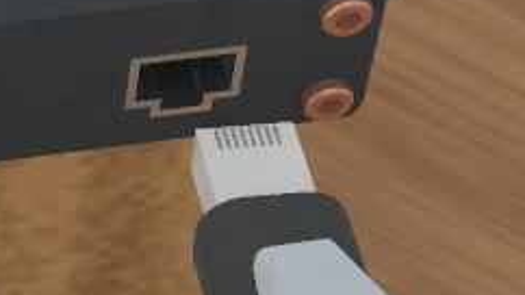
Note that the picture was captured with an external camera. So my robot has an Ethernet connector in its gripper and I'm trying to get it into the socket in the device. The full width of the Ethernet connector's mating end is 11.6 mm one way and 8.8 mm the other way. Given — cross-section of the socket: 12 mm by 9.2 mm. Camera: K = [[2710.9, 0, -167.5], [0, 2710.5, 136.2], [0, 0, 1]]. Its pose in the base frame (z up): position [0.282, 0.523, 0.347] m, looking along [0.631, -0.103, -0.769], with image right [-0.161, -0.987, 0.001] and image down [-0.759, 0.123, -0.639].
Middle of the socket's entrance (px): (185, 77)
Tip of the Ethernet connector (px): (241, 145)
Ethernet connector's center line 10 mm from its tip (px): (259, 203)
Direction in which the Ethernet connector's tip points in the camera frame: [-0.10, -0.67, 0.74]
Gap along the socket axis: 11.4 mm
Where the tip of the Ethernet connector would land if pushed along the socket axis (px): (217, 73)
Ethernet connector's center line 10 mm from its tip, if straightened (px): (263, 210)
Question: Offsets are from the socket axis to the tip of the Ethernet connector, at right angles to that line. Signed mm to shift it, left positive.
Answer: 3.7 mm
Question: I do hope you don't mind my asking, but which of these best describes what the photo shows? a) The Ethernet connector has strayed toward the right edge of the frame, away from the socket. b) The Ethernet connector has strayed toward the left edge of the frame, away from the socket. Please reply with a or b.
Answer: a
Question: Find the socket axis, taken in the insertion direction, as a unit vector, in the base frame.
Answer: [1.00, 0.00, 0.00]
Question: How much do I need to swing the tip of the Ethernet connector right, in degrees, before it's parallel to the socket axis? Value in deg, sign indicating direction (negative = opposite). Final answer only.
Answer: -1
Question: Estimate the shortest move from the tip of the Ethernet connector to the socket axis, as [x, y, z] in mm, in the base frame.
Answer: [0.0, 3.9, 0.0]
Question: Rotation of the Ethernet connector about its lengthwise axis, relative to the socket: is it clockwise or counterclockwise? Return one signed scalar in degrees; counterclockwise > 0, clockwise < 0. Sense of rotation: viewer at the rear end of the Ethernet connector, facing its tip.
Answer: 0
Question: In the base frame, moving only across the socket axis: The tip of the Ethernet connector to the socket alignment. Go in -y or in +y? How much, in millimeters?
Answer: 3.9 mm +y
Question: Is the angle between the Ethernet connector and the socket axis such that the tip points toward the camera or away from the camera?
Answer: Away
